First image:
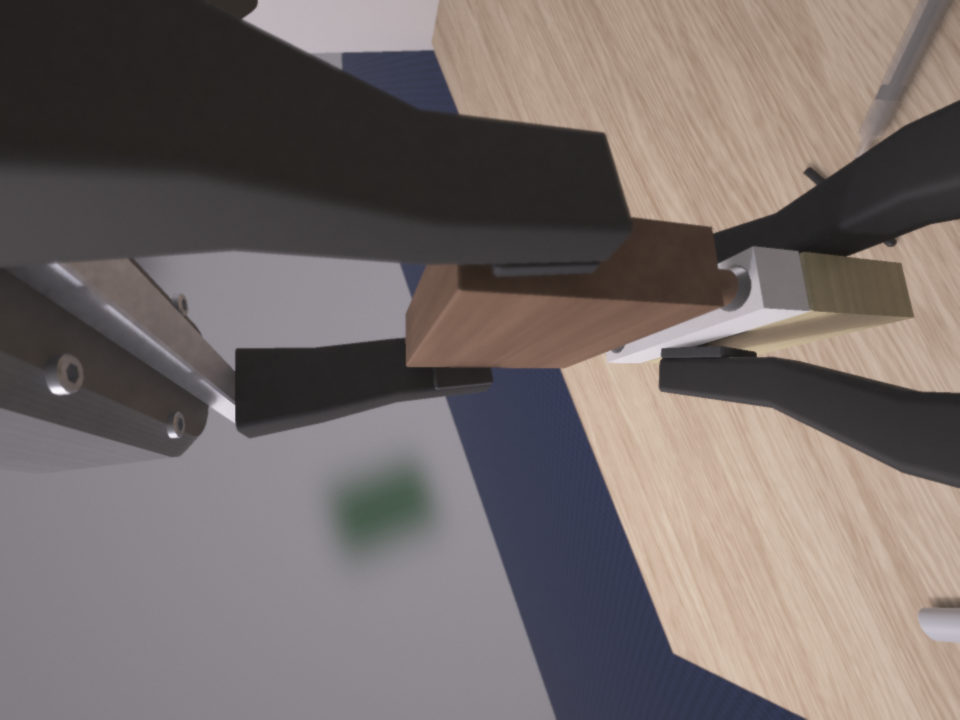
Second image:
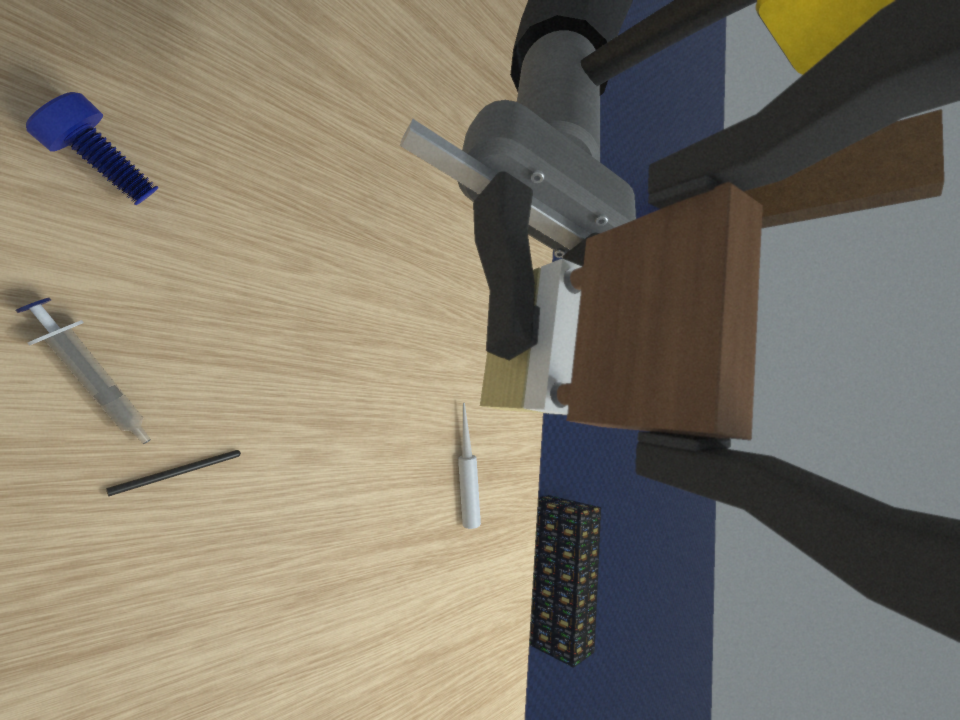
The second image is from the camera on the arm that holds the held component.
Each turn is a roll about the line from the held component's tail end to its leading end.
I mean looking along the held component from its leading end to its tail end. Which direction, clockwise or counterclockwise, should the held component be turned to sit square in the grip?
clockwise
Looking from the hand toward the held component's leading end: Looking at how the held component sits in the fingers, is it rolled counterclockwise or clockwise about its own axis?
clockwise
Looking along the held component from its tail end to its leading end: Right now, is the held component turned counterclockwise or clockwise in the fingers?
clockwise
